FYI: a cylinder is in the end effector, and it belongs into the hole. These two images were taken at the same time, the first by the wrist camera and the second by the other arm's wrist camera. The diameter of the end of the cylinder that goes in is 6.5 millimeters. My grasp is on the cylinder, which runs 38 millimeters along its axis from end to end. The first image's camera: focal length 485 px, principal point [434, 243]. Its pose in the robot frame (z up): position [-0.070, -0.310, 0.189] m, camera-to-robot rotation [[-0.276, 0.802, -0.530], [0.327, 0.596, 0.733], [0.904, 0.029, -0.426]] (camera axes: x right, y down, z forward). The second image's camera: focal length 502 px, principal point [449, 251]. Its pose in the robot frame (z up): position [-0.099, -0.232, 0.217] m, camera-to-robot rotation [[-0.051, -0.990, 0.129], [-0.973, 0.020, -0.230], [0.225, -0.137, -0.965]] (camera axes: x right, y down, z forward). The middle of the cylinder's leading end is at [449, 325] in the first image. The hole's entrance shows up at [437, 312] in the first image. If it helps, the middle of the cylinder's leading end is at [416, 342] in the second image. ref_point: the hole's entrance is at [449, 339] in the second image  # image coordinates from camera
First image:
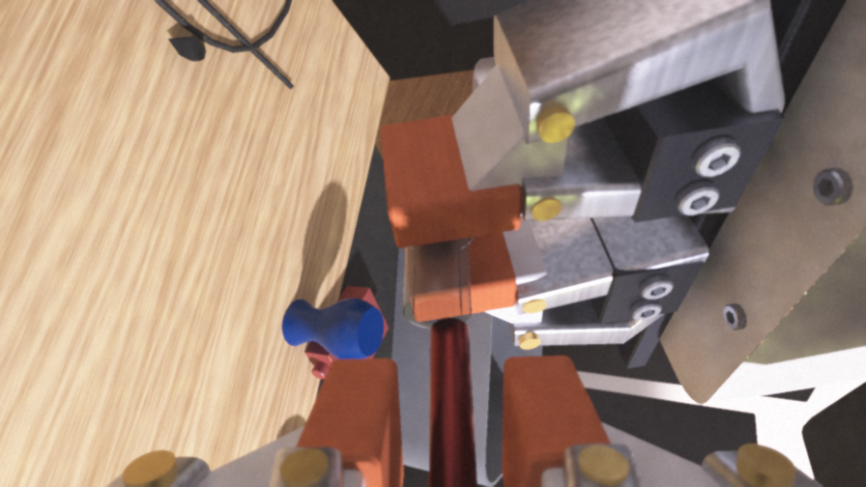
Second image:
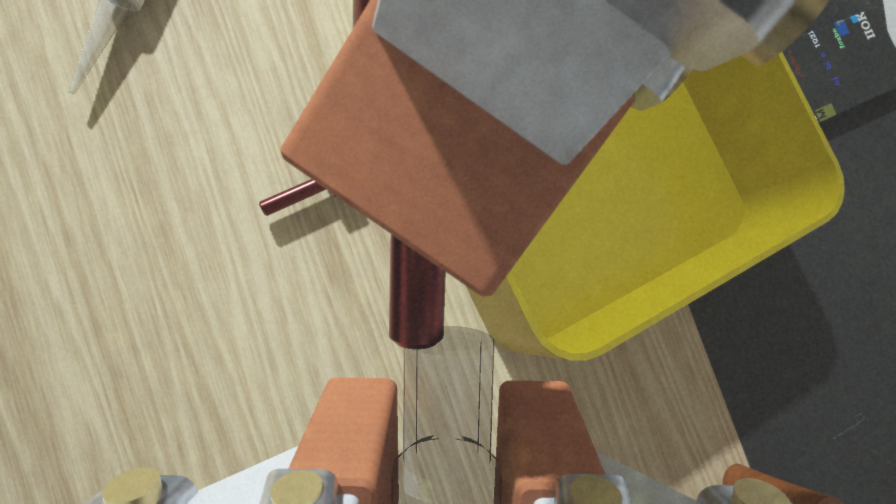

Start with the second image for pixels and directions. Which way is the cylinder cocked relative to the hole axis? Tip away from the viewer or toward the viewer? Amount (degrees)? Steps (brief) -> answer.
If it were straight, the cylinder would be seen about 71° from end-on
It's seen about 71° from end-on
Its rear end leans 71 - 71 = 0°
Answer: 0 degrees
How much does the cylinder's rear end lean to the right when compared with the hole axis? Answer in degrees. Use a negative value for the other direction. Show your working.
Tip at [416, 342]
10 mm back along its center line: [418, 259]
If it were straight, that would be at [416, 259]
The difference has a component of 1.6 px to the right
At about 8.63 px/mm, that's 1.6 / 8.63 = 0.2 mm
Its rear end leans asin(0.2 / 10) = 1° that way, so its tip points to the left
Answer: 1
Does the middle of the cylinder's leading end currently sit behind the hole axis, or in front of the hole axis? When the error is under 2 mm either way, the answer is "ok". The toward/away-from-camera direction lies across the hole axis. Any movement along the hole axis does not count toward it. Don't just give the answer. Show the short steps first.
The second image: tip at [416, 342], hole at [449, 339]
The first image: tip at [449, 325], hole at [437, 312]
Let g be the gap along the axis, d the offset away from the second image's camera, and s the offset to the right in the second image
s ≈ -4.0 mm
In the second image it looks -0.4 mm out along the axis: 0.95 g + 0.33 d + 0.01 s = -0.4
In the first image it looks 2.0 mm across the axis (right is positive): -0.99 d - 0.12 s = 2.0
Solving: g = 0.2 mm, d = -1.5 mm
Answer: ok
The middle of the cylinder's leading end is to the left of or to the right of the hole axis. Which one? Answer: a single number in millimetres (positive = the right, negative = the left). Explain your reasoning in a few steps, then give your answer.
Tip at [416, 342], hole at [449, 339]
Gap along the axis ≈ 0.2 mm
Pushed straight in, it lands at [416, 343]
Its miss has a component of 32.9 px to the left
Scale that way ≈ 8.27 px/mm
Offset = 32.9 / 8.27 = 4.0 mm
Answer: -4.0
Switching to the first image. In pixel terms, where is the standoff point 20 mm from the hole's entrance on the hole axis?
[437, 440]
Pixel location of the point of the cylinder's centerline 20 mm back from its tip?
[452, 449]
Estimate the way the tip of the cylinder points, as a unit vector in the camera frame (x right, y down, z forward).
[0.00, -0.76, 0.64]
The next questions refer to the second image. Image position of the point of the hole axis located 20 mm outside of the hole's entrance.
[451, 174]
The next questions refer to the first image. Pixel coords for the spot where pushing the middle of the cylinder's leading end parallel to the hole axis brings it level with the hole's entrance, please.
[449, 324]
